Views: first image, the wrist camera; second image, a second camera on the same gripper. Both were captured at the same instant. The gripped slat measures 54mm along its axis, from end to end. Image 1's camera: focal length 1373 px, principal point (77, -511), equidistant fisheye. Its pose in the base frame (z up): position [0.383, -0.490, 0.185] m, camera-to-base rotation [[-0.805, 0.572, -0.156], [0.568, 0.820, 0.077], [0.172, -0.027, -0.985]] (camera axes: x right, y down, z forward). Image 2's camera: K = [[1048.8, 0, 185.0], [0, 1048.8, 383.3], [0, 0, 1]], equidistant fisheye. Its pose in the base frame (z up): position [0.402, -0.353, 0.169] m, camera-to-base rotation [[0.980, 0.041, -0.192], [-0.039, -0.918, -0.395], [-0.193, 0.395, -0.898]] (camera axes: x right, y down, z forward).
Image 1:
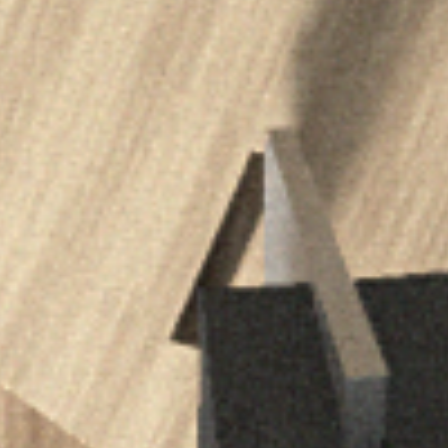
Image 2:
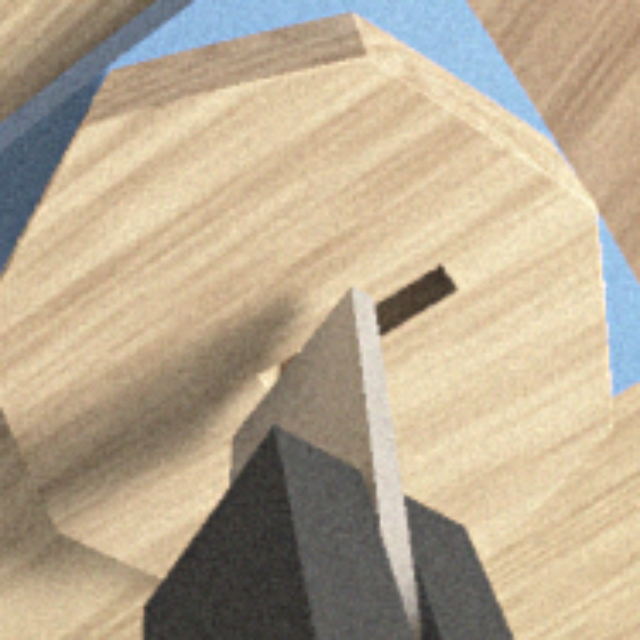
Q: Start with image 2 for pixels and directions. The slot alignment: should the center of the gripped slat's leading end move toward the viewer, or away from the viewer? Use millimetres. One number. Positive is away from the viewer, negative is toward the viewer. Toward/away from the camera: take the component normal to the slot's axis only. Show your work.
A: Image 2: tip at (299, 369), slot at (357, 334)
Image 1: tip at (278, 230), slot at (226, 253)
Let g be the gap along the axis, d the offset away from image 2's camera, and s the offset to the right in image 2
s ≈ -7.3 mm
In image 2 it looks 3.1 mm out along the axis: 0.5 g + 0.86 d + 0.05 s = 3.1
In image 1 it looks -1.3 mm out along the axis: 0.46 g - 0.78 d + 0.42 s = -1.3
Solving: g = 5.4 mm, d = 0.9 mm
Final answer: -0.9

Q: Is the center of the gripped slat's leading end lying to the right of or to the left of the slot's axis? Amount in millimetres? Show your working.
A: Tip at (299, 369), slot at (357, 334)
Gap along the axis ≈ 5.4 mm
Pushed straight in, it lands at (298, 345)
Its miss has a component of 59.6 px to the left
Scale that way ≈ 8.19 px/mm
Offset = 59.6 / 8.19 = 7.3 mm
Final answer: left, 7.3 mm

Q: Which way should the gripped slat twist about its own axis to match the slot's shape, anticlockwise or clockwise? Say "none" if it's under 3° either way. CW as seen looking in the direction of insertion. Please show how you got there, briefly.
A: Across its tip, its midline runs from (289, 363) to (310, 374)
Matched to the slot, that would run from (292, 360) to (306, 377)
So it's rolled about 21° anticlockwise
Final answer: clockwise
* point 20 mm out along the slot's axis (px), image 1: (244, 336)
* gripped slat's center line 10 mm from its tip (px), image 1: (289, 268)
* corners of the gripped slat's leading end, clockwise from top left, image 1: (265, 127), (293, 126), (289, 326), (262, 327)
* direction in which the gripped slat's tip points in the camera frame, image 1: [0.02, 0.11, 0.99]
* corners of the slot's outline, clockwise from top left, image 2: (260, 376), (440, 265), (458, 291), (279, 398)
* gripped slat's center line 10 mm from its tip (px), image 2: (301, 418)
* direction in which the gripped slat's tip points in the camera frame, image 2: [0.07, -0.56, 0.83]
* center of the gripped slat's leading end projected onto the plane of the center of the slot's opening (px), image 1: (272, 210)

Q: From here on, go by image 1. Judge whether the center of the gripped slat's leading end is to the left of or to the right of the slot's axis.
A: right

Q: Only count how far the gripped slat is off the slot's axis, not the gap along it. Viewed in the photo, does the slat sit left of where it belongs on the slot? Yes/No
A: No
